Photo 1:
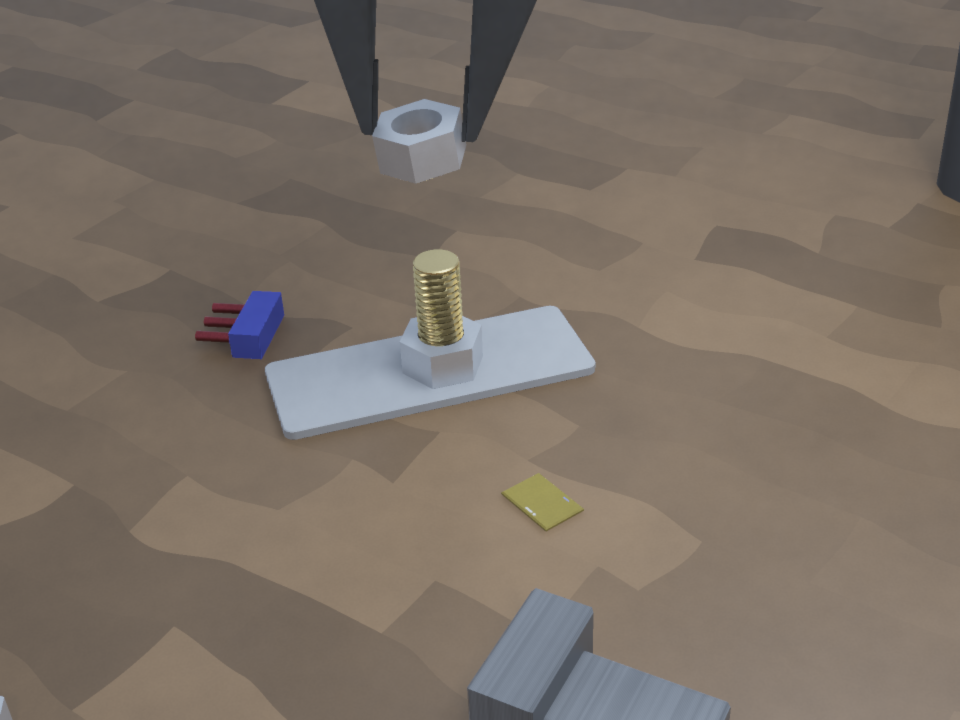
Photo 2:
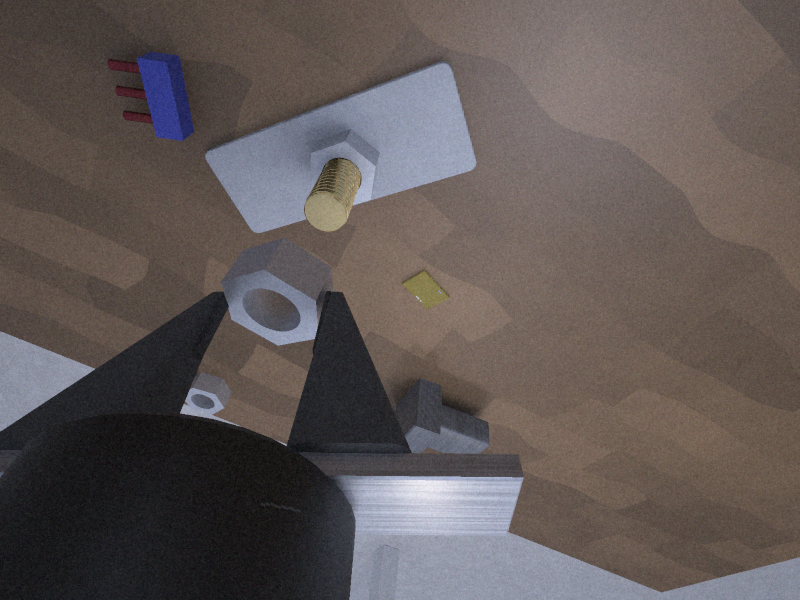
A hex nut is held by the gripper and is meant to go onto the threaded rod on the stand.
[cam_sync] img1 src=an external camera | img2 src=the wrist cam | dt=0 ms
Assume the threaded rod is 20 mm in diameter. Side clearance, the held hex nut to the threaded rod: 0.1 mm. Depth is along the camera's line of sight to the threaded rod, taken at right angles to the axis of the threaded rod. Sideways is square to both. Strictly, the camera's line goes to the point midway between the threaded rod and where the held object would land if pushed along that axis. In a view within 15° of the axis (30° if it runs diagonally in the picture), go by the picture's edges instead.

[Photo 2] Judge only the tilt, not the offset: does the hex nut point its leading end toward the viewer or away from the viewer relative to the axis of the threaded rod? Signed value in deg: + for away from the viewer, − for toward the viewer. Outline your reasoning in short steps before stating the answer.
Leading end at (290, 277)
10 mm back along its center line: (279, 296)
If it were straight, that would be at (281, 295)
The difference has a component of 2.2 px away from the viewer
At about 2.07 px/mm, that's 2.2 / 2.07 = 1.1 mm
Its tail end leans asin(1.1 / 10) = 6° that way, so its leading end points toward the viewer
Answer: -6
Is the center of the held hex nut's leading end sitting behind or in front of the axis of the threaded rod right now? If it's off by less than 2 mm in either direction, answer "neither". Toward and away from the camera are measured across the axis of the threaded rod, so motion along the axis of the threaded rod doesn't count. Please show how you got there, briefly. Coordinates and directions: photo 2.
Photo 2: leading end at (290, 277), threaded rod at (325, 213)
Photo 1: leading end at (423, 159), threaded rod at (436, 260)
Let g be the gap along the axis, d the offset away from photo 2's camera, and s the offset to the right in photo 2
s ≈ -1.9 mm
In photo 2 it looks 26.2 mm out along the axis: 0.55 g + 0.84 d + 0.01 s = 26.2
In photo 1 it looks 40.1 mm out along the axis: 0.86 g - 0.42 d - 0.28 s = 40.1
Solving: g = 46.4 mm, d = 0.8 mm
Answer: neither
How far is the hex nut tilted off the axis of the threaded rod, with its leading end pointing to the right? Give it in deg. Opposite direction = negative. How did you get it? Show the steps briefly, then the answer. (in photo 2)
Leading end at (290, 277)
10 mm back along its center line: (279, 296)
If it were straight, that would be at (281, 295)
The difference has a component of 1.6 px to the left
At about 2.98 px/mm, that's 1.6 / 2.98 = 0.5 mm
Its tail end leans asin(0.5 / 10) = 3° that way, so its leading end points to the right
Answer: 3
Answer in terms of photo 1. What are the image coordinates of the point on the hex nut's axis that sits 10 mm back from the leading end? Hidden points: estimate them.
(419, 137)
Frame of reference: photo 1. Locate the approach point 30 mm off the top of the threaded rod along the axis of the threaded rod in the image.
(431, 196)
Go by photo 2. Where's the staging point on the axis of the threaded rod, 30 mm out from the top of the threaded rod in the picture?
(307, 252)
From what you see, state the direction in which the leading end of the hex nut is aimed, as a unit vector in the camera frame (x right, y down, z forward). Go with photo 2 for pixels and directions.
[0.21, -0.69, 0.69]
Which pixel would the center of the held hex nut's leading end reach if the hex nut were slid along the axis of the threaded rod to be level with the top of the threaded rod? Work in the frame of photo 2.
(320, 213)
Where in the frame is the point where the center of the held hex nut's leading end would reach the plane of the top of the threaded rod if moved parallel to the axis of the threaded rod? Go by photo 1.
(430, 260)
